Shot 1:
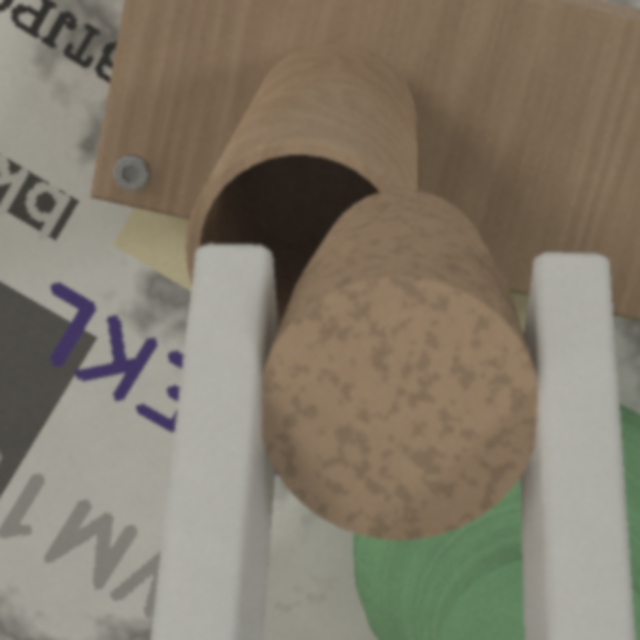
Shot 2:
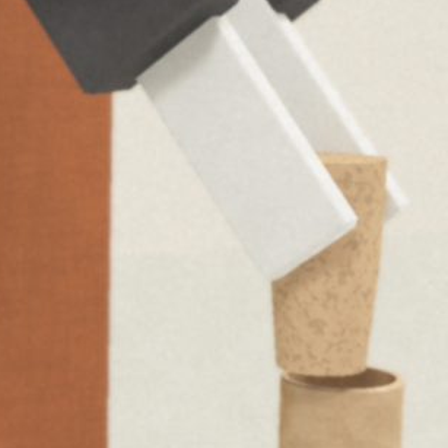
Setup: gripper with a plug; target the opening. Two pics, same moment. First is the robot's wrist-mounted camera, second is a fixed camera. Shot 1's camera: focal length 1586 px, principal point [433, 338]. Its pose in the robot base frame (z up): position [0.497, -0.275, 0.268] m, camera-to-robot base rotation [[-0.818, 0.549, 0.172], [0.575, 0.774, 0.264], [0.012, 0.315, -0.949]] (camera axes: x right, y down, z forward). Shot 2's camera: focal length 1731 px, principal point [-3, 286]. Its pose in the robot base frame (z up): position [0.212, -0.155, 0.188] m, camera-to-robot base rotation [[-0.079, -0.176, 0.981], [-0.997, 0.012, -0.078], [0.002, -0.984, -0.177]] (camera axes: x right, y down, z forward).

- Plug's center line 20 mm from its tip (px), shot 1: [401, 333]
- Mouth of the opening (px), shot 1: [301, 254]
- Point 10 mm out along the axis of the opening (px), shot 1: [294, 282]

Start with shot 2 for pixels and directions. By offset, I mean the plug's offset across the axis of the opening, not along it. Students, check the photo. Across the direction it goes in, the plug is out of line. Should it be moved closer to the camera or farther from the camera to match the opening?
Farther

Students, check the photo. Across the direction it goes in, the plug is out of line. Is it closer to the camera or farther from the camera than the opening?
Closer
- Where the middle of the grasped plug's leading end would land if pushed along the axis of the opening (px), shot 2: [319, 386]
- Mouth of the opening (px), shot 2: [342, 376]
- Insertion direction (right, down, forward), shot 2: [0.00, 0.98, 0.18]
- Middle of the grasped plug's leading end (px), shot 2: [320, 366]
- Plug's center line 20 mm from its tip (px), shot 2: [324, 260]
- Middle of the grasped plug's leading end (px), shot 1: [403, 271]

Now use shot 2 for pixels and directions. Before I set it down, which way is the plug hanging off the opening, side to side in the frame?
Left

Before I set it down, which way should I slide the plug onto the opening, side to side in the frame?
Right

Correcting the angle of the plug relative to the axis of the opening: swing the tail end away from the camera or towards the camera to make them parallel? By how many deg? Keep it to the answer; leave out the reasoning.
0°
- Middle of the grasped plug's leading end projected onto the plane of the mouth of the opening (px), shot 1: [404, 260]
